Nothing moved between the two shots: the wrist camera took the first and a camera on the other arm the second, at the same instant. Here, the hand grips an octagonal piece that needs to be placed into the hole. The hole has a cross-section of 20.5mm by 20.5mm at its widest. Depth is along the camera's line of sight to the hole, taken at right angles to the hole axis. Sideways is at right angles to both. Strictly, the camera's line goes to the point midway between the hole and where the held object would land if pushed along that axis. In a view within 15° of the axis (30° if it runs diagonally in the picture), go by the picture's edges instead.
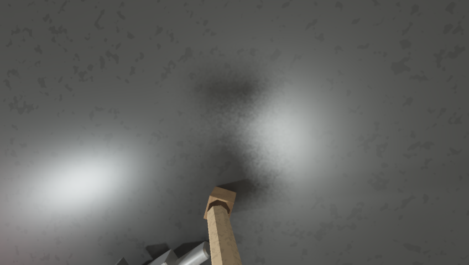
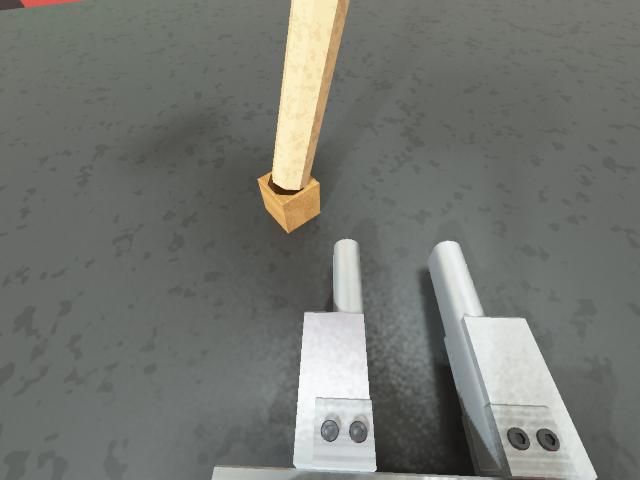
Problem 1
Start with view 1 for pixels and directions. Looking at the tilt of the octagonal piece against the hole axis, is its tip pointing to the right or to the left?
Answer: Left
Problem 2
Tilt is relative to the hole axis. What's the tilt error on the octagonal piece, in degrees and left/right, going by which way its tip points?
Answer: 18° left
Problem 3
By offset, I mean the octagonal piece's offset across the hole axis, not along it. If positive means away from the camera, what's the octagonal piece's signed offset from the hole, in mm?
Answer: +2.4 mm
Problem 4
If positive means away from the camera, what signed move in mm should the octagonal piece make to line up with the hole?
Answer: -2.4 mm
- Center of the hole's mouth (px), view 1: [218, 210]
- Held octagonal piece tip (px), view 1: [217, 214]
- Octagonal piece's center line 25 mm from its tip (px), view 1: [220, 232]
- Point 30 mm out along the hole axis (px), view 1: [211, 228]
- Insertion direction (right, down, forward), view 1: [0.09, -0.08, 0.99]
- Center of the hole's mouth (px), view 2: [288, 180]
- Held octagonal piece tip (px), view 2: [289, 179]
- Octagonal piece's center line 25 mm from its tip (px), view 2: [297, 132]
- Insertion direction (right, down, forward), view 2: [0.02, 0.55, 0.84]
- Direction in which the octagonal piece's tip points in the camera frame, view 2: [-0.22, 0.68, 0.70]
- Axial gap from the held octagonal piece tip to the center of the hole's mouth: 0.30 cm
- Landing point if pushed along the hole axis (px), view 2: [290, 183]
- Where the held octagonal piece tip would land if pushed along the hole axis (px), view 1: [217, 213]
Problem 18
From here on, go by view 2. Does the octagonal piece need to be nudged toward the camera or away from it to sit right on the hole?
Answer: Away from it
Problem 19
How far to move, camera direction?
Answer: 2.2 mm away from the camera.
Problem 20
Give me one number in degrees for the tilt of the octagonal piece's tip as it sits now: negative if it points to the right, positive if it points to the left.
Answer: +16°
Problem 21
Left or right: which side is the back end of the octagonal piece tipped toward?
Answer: Right
